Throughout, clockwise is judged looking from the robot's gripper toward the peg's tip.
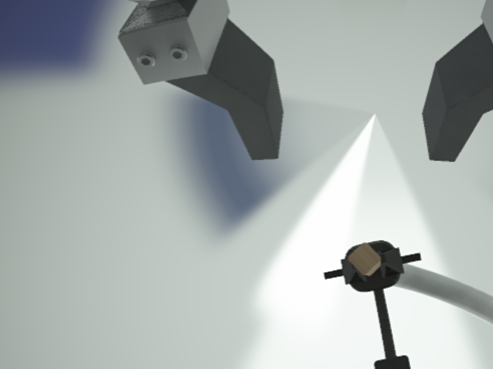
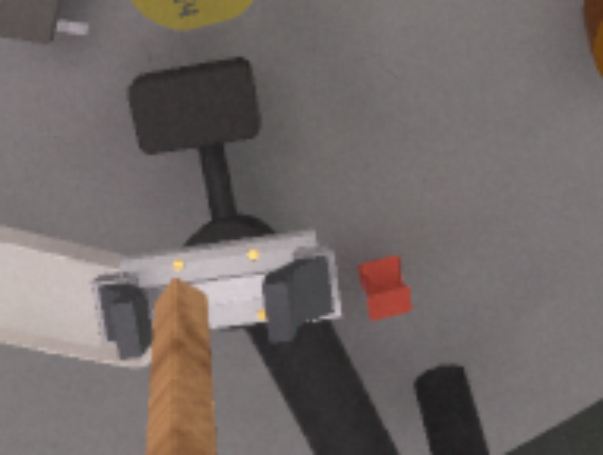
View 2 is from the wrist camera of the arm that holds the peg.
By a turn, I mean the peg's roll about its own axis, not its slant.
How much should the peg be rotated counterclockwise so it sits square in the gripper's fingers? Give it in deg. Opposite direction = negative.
+32
